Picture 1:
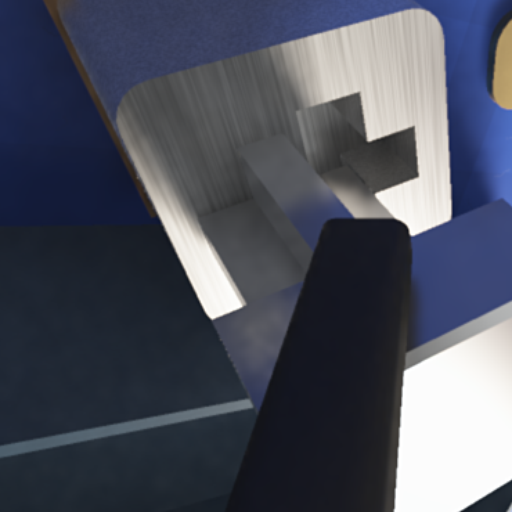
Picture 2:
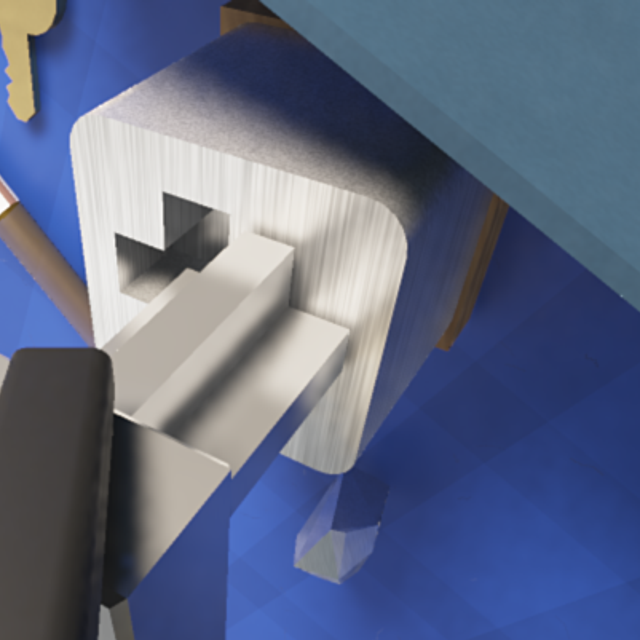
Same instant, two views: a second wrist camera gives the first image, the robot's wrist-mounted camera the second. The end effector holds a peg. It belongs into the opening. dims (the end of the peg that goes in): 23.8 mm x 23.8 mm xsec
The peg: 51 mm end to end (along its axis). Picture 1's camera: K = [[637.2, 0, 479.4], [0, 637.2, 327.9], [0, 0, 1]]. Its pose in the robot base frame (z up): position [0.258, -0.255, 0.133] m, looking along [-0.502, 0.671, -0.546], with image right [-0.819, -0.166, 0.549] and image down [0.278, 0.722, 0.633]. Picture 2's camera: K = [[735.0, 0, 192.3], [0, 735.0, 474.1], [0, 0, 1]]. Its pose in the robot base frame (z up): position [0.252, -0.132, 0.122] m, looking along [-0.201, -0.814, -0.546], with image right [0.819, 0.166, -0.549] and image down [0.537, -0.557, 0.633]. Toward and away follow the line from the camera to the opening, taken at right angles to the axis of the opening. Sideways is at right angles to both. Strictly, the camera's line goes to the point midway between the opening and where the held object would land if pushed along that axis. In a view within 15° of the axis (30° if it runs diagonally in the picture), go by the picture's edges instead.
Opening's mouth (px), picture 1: (343, 179)
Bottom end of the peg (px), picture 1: (280, 208)
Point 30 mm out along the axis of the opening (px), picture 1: (439, 291)
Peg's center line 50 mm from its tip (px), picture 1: (448, 436)
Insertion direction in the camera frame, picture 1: [-0.55, -0.63, 0.55]
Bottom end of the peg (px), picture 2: (263, 318)
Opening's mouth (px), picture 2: (195, 293)
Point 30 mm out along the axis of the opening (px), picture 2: (53, 423)
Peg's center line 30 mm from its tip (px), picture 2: (127, 466)
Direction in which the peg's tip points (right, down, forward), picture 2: [0.55, -0.65, 0.52]
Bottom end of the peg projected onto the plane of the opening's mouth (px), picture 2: (265, 316)
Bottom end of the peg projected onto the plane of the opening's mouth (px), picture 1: (279, 206)
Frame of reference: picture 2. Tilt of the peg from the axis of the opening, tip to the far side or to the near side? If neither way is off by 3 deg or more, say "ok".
ok
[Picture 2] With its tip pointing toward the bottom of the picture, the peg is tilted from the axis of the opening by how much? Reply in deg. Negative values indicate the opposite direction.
-1.1
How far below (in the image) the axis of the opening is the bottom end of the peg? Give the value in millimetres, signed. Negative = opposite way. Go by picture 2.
9
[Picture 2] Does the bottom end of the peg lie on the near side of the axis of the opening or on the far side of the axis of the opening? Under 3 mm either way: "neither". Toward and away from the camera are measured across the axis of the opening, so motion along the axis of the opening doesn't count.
Near side
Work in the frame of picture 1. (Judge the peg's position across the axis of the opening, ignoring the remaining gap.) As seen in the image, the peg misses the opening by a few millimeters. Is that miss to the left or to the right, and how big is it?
To the left, 11 mm
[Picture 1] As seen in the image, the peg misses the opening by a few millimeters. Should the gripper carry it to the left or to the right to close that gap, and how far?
To the right, 11 mm
